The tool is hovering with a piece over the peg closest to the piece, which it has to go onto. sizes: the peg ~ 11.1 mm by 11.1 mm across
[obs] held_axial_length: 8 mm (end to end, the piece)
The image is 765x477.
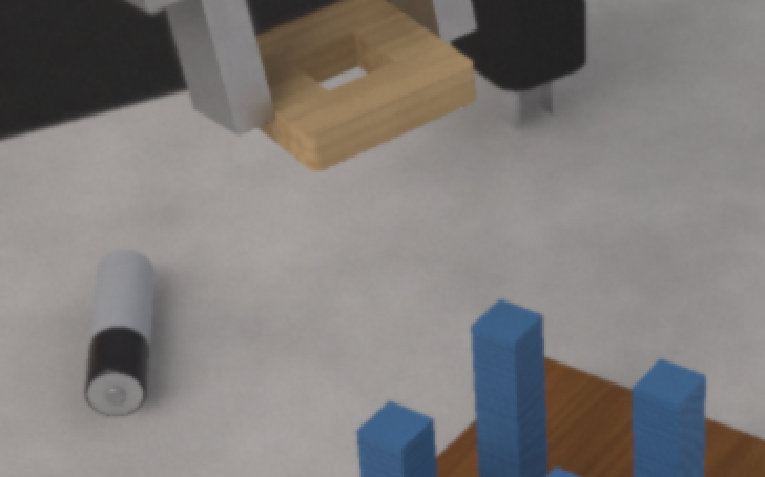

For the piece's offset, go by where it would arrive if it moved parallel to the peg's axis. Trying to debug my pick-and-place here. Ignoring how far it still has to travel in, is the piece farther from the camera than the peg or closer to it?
Farther
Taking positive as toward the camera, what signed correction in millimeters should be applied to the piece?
+7.0 mm
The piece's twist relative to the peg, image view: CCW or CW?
CW
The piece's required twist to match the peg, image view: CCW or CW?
CCW
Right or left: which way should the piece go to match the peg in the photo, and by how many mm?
Right, 4.3 mm
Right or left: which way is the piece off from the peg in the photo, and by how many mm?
Left, 4.3 mm
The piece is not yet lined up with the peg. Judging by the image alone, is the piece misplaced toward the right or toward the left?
Toward the left
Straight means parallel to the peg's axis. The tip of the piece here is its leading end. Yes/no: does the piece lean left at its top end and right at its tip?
yes
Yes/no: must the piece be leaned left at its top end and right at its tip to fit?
no
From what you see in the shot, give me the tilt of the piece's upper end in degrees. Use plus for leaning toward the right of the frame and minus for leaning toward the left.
-3°
